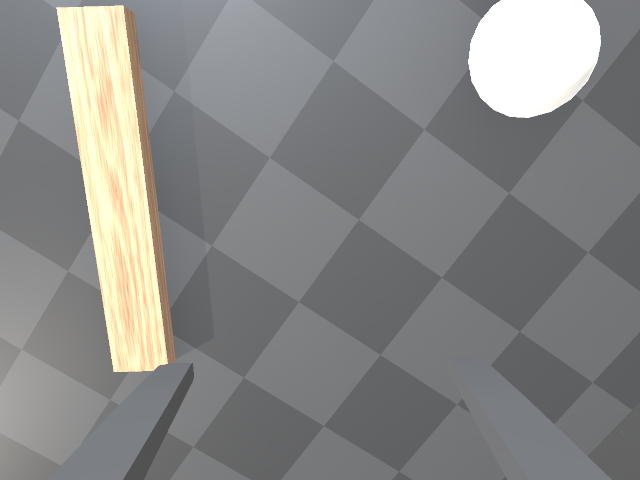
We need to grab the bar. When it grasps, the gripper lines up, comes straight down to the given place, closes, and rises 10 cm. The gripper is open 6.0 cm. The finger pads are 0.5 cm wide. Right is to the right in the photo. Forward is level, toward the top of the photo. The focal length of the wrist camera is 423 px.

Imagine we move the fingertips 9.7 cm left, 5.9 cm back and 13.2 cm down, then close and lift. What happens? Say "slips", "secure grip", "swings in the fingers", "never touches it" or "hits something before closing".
secure grip

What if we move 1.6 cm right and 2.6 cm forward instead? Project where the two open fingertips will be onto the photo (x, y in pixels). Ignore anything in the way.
[259, 264] and [529, 258]

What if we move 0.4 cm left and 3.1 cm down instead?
[209, 317] and [405, 312]

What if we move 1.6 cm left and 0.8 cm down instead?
[138, 353] and [375, 348]
